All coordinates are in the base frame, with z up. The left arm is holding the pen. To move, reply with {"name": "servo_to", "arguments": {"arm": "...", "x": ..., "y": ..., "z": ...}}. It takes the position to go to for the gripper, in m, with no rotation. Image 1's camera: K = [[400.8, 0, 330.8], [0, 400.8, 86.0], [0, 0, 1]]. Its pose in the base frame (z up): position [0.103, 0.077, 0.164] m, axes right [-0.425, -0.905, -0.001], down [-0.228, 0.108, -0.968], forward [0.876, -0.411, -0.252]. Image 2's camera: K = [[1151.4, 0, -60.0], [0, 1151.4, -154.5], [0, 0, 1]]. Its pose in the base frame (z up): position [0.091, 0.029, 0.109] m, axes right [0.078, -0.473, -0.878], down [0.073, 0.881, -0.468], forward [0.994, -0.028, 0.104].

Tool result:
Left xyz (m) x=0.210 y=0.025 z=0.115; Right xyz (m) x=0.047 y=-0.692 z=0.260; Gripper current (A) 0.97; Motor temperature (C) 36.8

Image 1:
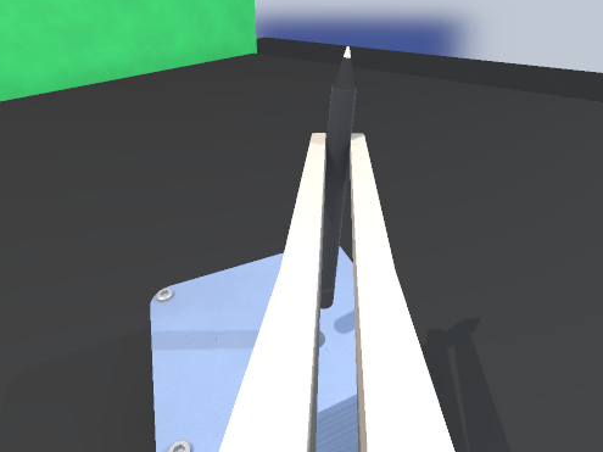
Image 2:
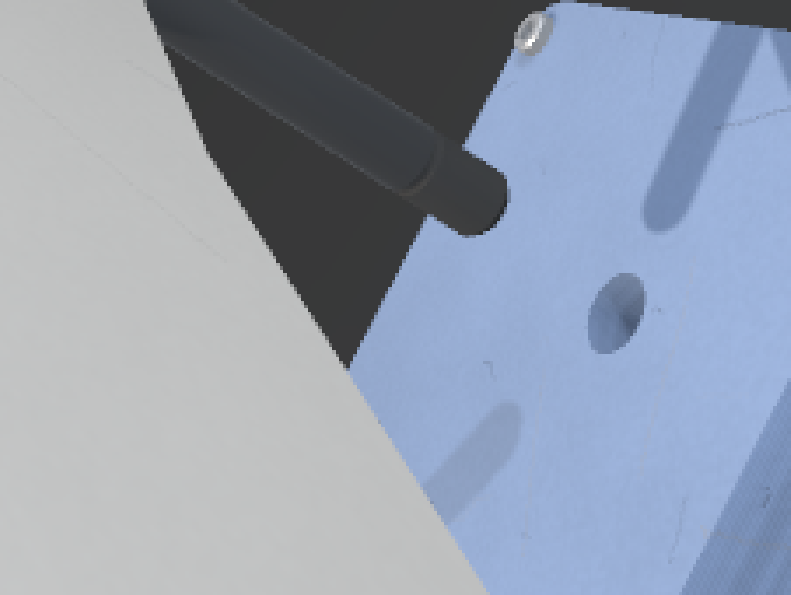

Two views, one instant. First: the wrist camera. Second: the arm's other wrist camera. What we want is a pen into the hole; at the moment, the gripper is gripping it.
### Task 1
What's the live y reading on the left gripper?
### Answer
0.025

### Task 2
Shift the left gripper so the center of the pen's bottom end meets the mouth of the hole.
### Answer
{"name": "servo_to", "arguments": {"arm": "left", "x": 0.211, "y": 0.028, "z": 0.100}}
